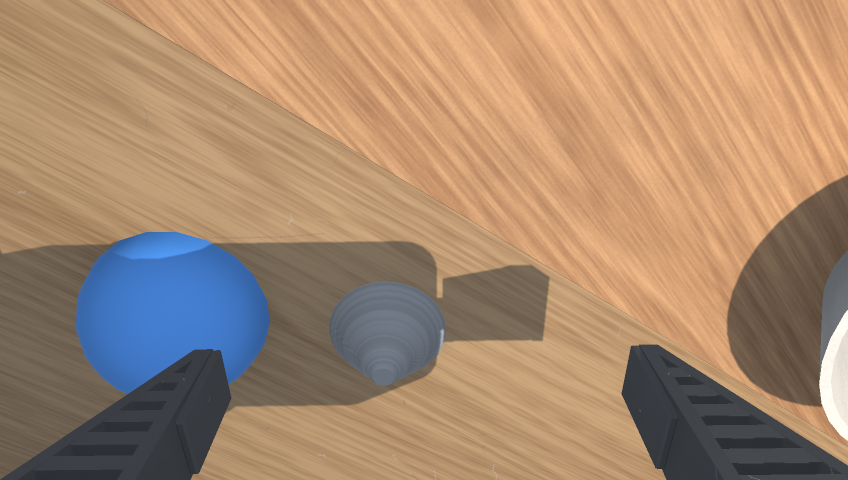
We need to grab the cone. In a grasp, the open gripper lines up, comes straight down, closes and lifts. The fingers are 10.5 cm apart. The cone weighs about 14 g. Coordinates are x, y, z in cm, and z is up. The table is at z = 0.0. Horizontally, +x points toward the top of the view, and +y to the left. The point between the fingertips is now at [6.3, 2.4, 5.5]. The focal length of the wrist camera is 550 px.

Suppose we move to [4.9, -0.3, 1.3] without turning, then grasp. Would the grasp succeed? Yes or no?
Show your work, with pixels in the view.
Open fingertips: [350, 325] and [656, 321]
Their height above the table: 1.3 cm
Way in: clear.
The fingers overlap it by 1.1 cm from their tips.
They only catch its edge, so the first finger pushes it aside.
Answer: No
